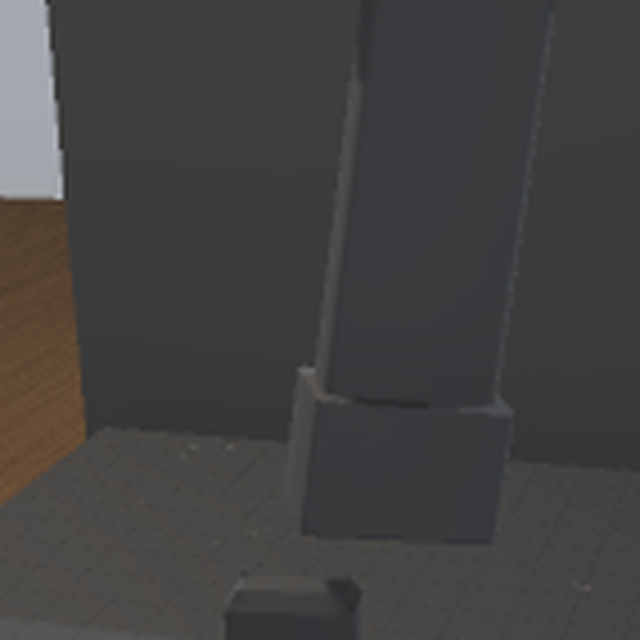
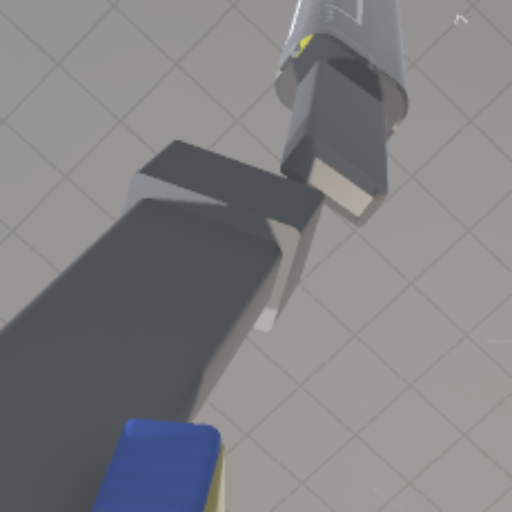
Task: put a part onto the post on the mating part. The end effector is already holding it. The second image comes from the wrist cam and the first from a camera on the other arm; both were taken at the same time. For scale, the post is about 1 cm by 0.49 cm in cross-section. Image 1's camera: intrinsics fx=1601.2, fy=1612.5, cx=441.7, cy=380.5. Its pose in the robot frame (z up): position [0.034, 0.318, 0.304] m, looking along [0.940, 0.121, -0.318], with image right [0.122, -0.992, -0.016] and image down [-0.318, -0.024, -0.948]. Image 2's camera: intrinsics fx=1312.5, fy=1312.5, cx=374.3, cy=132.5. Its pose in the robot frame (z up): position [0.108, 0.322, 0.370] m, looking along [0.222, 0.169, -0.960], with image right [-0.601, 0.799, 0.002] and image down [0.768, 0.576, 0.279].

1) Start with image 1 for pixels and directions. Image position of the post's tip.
(292, 584)

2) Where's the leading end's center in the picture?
(386, 519)

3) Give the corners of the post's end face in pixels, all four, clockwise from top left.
(243, 572), (351, 577), (344, 596), (232, 591)

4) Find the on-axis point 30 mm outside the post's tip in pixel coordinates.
(273, 190)

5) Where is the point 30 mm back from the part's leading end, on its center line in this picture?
(439, 136)

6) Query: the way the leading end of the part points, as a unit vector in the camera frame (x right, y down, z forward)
[-0.14, 0.96, 0.23]

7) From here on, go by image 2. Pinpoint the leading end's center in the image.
(235, 212)

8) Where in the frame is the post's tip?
(333, 184)

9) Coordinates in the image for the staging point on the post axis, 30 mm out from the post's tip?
(322, 315)

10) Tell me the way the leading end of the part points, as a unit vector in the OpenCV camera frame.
[0.17, -0.27, 0.95]

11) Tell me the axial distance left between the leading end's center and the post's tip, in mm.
2.5 mm

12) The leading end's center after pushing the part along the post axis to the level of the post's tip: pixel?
(238, 203)

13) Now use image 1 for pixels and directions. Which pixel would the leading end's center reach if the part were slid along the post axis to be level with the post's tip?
(387, 548)

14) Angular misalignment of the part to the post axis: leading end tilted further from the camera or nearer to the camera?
Nearer

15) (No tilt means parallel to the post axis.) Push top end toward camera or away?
toward

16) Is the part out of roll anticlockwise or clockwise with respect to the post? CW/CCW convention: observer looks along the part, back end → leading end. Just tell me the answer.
Anticlockwise

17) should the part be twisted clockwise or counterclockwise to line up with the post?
clockwise

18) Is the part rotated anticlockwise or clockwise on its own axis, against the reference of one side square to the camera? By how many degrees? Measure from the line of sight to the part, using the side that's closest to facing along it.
Anticlockwise, 13.7°

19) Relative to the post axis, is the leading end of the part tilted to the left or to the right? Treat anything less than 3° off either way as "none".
Left

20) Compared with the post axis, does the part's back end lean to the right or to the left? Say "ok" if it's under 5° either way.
Right

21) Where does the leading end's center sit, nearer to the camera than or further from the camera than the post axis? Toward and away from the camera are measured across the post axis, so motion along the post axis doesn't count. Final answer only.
Further

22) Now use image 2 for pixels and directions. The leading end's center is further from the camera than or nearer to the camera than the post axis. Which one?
Further
